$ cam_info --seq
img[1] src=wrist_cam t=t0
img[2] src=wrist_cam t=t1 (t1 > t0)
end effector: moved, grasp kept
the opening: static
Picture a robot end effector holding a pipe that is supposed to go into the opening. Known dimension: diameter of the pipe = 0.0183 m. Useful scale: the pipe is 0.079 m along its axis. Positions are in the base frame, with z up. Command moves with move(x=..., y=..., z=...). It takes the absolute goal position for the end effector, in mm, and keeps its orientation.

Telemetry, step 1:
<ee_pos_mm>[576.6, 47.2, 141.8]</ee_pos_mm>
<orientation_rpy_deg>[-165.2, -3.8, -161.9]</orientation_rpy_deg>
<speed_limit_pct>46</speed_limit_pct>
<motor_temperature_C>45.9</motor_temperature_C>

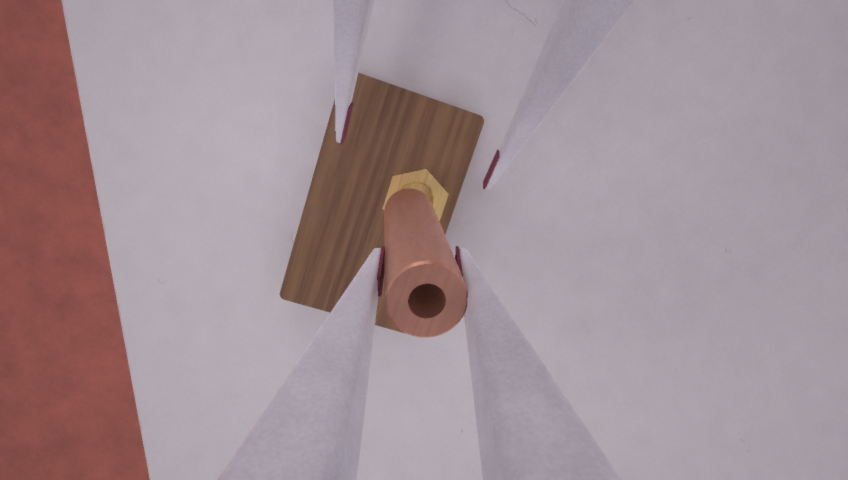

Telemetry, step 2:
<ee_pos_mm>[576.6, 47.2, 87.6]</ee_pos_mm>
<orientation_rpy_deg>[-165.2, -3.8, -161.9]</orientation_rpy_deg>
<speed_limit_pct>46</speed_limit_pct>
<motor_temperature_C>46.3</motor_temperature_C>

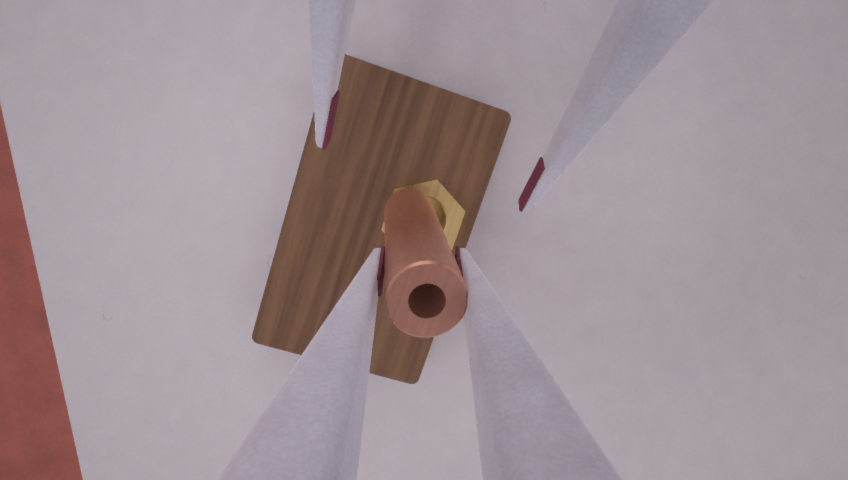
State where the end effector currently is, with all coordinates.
[576.6, 47.2, 87.6]
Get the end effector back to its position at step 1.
move(x=576.6, y=47.2, z=141.8)
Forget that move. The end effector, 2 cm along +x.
move(x=596.6, y=47.2, z=87.6)
